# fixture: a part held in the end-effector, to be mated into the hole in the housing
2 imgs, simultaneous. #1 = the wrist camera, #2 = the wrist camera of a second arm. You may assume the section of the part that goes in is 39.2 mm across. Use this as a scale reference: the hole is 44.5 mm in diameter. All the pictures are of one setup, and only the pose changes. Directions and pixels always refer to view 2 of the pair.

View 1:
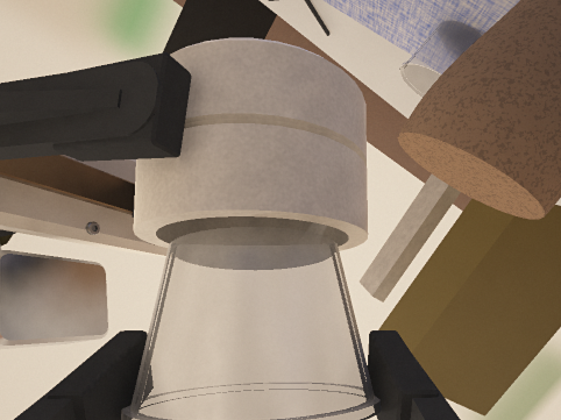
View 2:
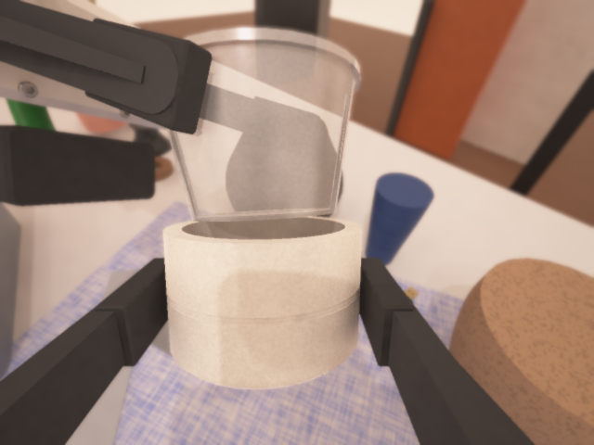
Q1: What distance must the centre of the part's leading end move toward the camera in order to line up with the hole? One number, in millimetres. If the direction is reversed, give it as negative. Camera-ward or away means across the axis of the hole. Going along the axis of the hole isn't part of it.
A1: 0

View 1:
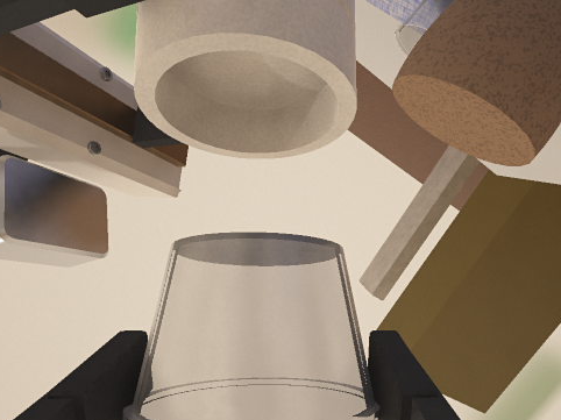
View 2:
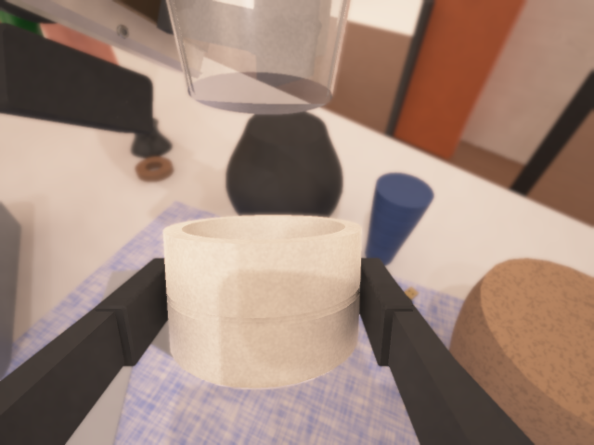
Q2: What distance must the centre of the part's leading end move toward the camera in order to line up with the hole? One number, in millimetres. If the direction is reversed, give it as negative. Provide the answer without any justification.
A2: +4

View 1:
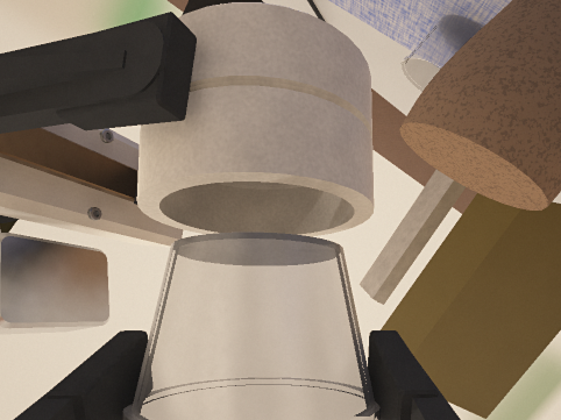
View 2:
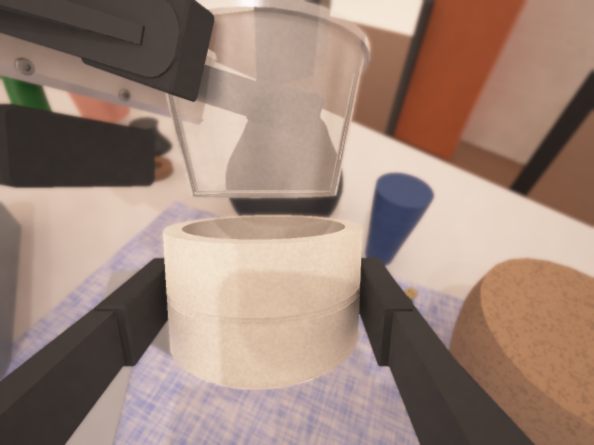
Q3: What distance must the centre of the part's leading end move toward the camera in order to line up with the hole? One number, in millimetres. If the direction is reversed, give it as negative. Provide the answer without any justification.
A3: 0

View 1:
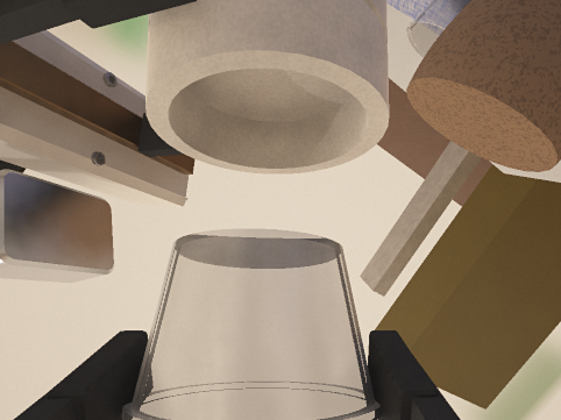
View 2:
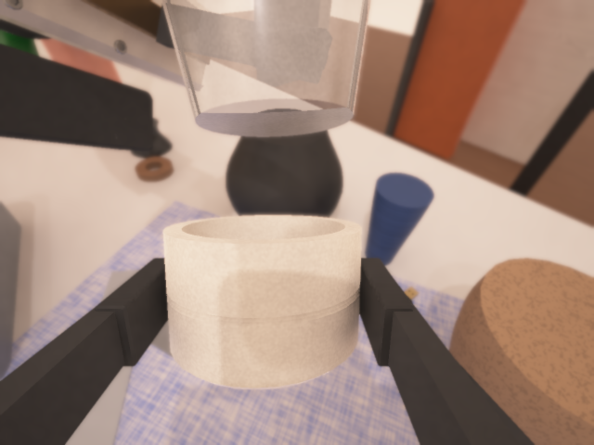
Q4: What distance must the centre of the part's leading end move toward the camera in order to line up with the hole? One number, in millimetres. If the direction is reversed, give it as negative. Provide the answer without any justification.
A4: -5
